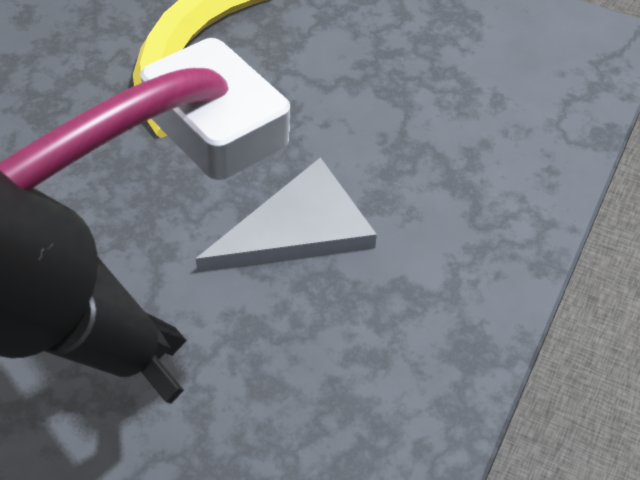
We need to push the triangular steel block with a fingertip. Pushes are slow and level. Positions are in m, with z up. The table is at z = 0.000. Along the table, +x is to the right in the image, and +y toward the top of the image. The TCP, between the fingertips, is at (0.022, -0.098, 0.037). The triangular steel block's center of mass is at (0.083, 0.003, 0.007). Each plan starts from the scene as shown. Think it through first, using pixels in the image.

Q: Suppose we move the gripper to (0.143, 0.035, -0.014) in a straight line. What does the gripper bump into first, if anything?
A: Path of the gripper's tip: (173, 341) to (394, 202)
Height above the table: 0.037 m to -0.014 m
After 0.103 m, a finger hits the triangular steel block at (307, 245).
Answer: The triangular steel block

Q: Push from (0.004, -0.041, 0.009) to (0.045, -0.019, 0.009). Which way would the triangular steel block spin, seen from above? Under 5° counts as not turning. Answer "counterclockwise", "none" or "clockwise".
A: Center of mass: (298, 222)
Path: (156, 280) to (231, 248)
The line of the push goes through the center of mass.
That leaves almost no lever to turn it.
Answer: none

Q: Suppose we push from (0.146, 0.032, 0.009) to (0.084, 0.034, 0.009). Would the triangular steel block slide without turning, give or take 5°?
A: Center of mass: (298, 222)
Path: (403, 182) to (300, 180)
Looking along the push, its line passes 0.031 m right of the center of mass.
Pushing on the right turns it counterclockwise.
Answer: No.

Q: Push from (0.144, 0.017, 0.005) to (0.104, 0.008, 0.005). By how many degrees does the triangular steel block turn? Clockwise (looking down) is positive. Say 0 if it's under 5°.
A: Center of mass: (298, 222)
Path: (400, 205) to (333, 216)
Looking along the push, its line passes 0.001 m right of the center of mass.
That leaves almost no lever to turn it.
Answer: 0

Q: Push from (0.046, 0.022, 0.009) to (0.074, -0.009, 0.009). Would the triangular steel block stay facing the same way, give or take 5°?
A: Center of mass: (298, 222)
Path: (236, 193) to (282, 235)
Looking along the push, its line passes 0.015 m right of the center of mass.
Pushing on the right turns it counterclockwise.
Answer: No
